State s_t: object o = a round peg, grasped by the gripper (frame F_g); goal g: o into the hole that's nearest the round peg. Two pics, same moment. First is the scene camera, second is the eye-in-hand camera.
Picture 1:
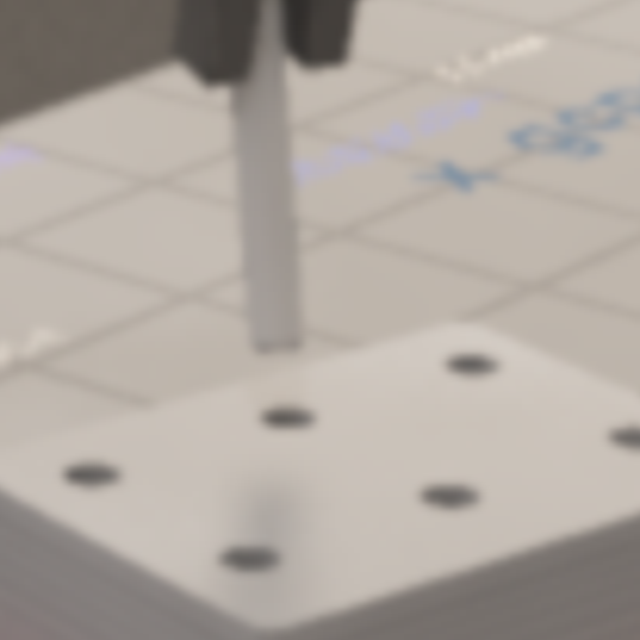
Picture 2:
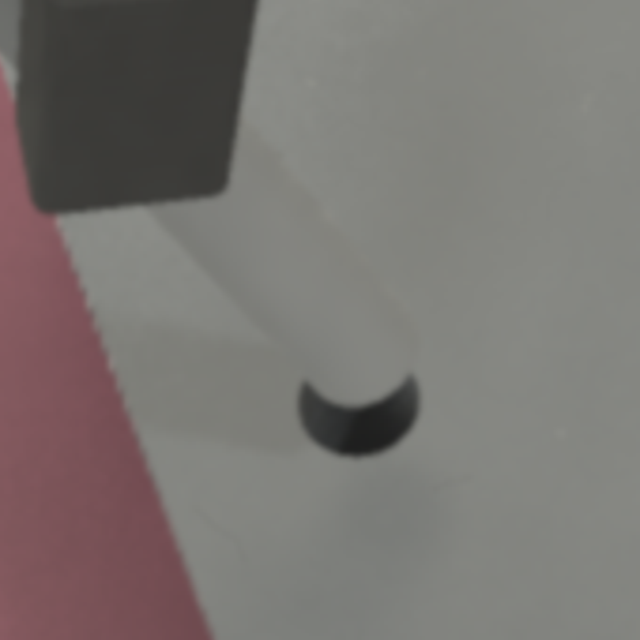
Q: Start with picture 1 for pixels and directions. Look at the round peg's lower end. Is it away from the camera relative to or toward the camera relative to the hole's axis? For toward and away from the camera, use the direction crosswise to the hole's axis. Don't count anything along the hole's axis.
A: Toward
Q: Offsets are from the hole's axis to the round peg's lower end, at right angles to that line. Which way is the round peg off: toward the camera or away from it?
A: Toward the camera, 2 mm.
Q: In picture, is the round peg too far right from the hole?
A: No
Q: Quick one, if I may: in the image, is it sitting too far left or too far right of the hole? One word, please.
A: left
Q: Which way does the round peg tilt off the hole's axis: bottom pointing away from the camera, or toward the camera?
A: Toward
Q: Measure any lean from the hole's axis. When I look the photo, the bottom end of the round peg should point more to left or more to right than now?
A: left
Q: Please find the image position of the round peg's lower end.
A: [277, 350]
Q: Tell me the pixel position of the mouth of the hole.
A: [288, 418]
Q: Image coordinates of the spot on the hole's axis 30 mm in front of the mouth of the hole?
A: [294, 203]
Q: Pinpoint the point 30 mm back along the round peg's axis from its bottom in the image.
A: [260, 120]
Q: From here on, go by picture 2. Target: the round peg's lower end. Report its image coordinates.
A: [369, 357]
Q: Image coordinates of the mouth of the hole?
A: [358, 402]
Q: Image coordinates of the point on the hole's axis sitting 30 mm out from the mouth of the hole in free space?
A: [308, 159]
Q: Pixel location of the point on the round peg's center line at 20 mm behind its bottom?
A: [231, 202]
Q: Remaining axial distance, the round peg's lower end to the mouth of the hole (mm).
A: 11 mm
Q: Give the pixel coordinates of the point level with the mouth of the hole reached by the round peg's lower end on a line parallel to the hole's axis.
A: [384, 433]
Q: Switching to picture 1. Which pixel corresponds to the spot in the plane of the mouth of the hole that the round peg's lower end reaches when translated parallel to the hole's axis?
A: [275, 424]
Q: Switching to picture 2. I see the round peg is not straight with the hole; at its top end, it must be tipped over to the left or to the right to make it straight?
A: It must be tipped to the right.
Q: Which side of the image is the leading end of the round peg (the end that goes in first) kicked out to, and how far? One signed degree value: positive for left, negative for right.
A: -17°
